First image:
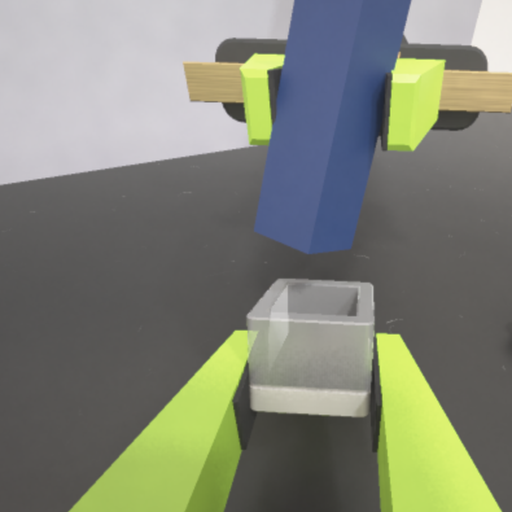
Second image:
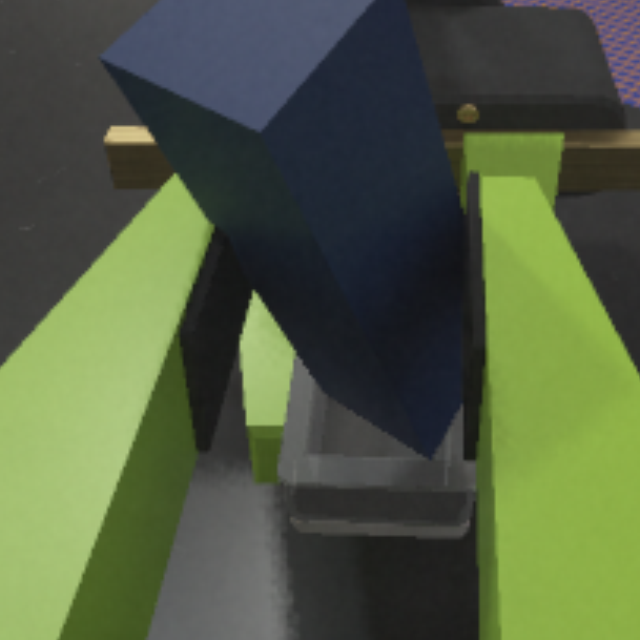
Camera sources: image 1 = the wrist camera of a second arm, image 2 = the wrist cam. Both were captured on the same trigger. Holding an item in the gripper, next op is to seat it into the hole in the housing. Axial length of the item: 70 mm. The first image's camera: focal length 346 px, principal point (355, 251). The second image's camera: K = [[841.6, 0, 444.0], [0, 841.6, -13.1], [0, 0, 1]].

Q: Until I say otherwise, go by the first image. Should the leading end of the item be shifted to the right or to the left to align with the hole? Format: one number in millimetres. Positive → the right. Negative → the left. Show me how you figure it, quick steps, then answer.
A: Leading end at (304, 240), hole at (318, 297)
Gap along the axis ≈ 14.1 mm
Pushed straight in, it lands at (303, 292)
Its miss has a component of 14.4 px to the left
Scale that way ≈ 3.87 px/mm
Offset = 14.4 / 3.87 = 3.7 mm
Final answer: 3.7
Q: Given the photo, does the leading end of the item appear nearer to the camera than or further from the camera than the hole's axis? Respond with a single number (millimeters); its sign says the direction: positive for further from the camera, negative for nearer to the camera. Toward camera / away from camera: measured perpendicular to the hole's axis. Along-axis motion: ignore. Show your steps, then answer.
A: The first image: leading end at (304, 240), hole at (318, 297)
The second image: leading end at (411, 365), hole at (383, 383)
Let g be the gap along the axis, d the offset away from the first image's camera, and s the offset to the right in the first image
s ≈ -3.7 mm
In the first image it looks 14.4 mm out along the axis: 0.93 g + 0.36 d + 0.01 s = 14.4
In the second image it looks 2.0 mm out along the axis: 0.37 g - 0.93 d - 0.04 s = 2.0
Solving: g = 14.1 mm, d = 3.6 mm
Final answer: 3.6
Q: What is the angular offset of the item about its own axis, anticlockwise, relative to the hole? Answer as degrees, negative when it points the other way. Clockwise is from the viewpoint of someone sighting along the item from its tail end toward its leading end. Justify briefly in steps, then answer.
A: Across its leading end, its midline runs from (279, 230) to (331, 251)
Matched to the hole, that would run from (270, 232) to (337, 248)
So it's rolled about 30° clockwise
Final answer: -30
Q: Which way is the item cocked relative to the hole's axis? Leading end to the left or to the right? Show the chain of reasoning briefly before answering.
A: Leading end at (304, 240)
50 mm back along its center line: (349, 26)
If it were straight, that would be at (305, 19)
The difference has a component of 43.7 px to the right
At about 4.52 px/mm, that's 43.7 / 4.52 = 9.7 mm
Its tail end leans asin(9.7 / 50) = 11° that way, so its leading end points to the left
Final answer: left
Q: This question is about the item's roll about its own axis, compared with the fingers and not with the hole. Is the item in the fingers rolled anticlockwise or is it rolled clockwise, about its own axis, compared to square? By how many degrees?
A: clockwise, 30°
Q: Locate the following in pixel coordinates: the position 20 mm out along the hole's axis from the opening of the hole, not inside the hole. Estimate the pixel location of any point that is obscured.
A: (319, 219)
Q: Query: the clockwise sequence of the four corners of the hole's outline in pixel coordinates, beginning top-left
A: (287, 282), (358, 286), (356, 315), (267, 310)
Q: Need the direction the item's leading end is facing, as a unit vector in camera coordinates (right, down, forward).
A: [-0.23, 0.95, 0.22]
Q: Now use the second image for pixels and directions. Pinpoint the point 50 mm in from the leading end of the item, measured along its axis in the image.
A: (314, 154)
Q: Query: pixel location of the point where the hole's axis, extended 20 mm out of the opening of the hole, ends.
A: (381, 323)
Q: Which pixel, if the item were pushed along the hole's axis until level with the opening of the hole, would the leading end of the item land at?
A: (410, 405)
